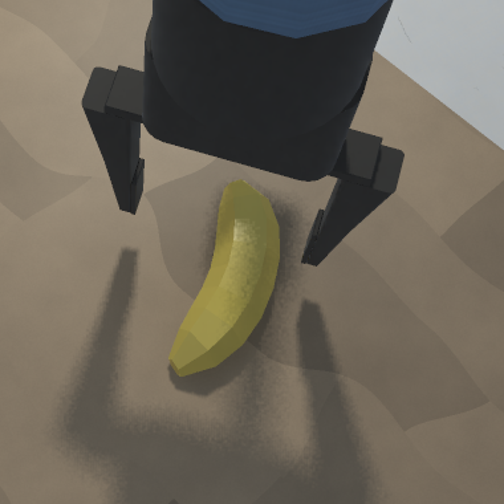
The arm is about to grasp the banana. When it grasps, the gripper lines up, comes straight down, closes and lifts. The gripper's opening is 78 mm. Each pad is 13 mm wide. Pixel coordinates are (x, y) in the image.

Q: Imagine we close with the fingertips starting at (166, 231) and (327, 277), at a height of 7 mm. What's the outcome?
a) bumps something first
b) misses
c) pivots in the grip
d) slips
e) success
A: e
